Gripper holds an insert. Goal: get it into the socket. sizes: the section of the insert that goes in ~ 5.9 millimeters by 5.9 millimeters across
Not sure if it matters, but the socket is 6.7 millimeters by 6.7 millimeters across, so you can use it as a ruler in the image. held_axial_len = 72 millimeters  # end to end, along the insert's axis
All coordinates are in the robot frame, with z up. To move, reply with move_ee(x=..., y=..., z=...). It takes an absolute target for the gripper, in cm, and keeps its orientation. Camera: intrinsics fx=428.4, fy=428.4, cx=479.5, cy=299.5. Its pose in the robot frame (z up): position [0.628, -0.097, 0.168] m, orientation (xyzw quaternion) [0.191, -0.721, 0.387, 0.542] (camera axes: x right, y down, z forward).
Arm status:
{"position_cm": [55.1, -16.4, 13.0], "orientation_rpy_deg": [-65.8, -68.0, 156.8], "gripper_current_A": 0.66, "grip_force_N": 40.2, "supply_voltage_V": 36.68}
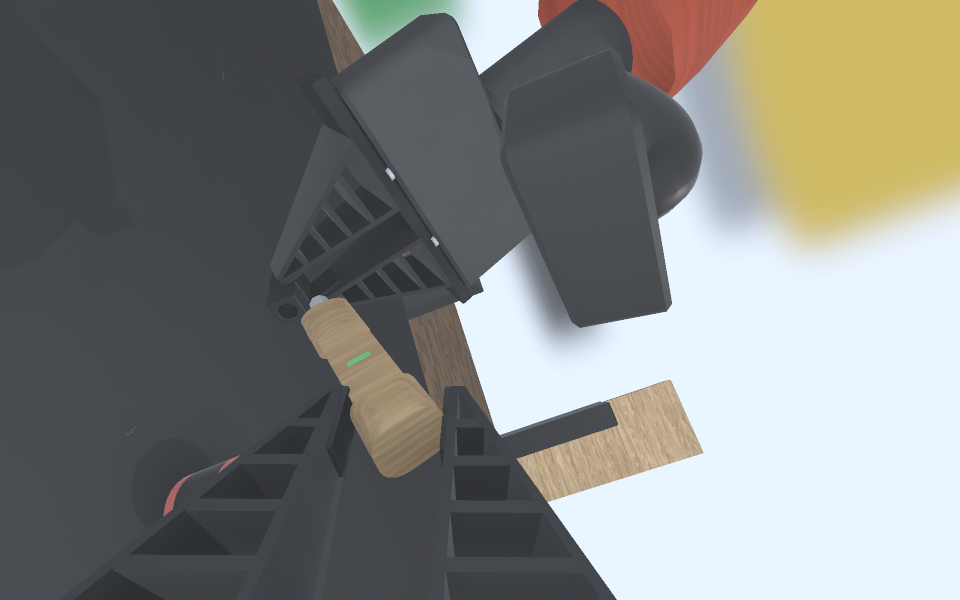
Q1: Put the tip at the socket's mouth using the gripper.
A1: move_ee(x=54.7, y=-17.3, z=11.3)

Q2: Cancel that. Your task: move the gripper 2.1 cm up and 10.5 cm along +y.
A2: move_ee(x=55.1, y=-5.9, z=15.1)
